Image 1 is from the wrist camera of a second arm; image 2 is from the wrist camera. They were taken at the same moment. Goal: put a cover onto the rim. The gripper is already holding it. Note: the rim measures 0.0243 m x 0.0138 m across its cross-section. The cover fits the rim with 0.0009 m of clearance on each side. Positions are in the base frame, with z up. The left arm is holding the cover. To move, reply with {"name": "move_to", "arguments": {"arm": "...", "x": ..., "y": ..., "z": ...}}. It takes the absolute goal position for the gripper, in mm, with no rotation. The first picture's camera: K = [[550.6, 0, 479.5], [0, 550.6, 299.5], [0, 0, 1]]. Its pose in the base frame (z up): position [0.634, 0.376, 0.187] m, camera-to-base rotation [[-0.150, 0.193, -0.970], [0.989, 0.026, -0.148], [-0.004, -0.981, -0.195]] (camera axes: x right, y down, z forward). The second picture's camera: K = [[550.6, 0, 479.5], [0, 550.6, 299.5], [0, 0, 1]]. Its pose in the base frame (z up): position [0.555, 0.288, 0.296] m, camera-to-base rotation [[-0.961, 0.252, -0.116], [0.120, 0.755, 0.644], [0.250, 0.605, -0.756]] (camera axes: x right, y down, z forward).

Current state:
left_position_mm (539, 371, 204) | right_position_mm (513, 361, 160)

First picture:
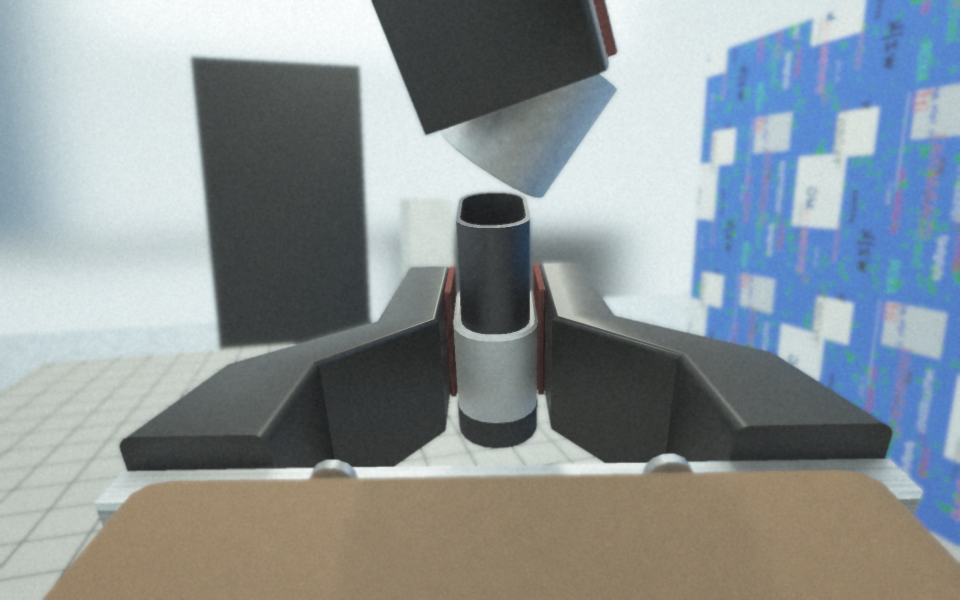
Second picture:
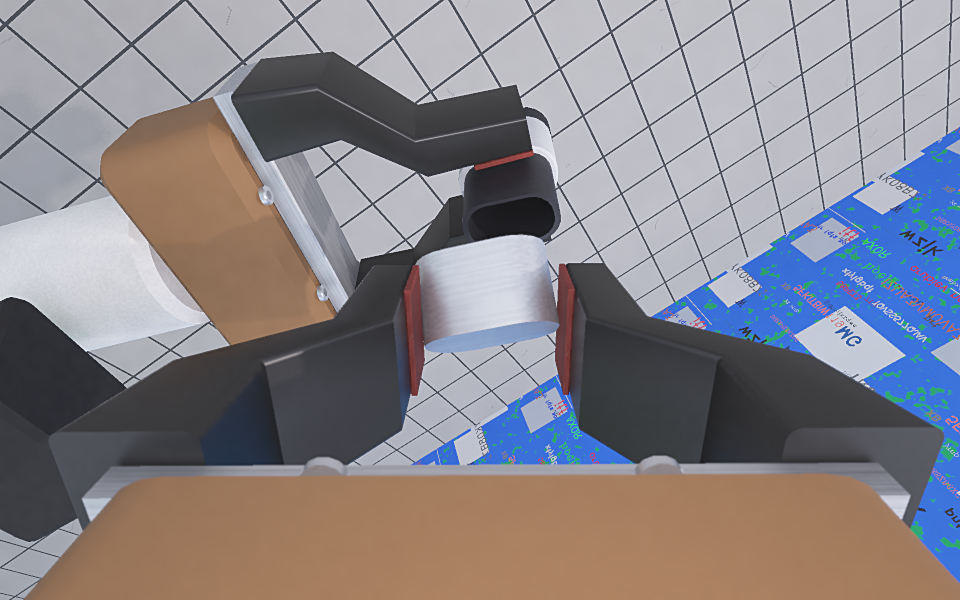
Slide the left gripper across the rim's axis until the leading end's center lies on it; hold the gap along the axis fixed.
{"name": "move_to", "arguments": {"arm": "left", "x": 531, "y": 370, "z": 206}}
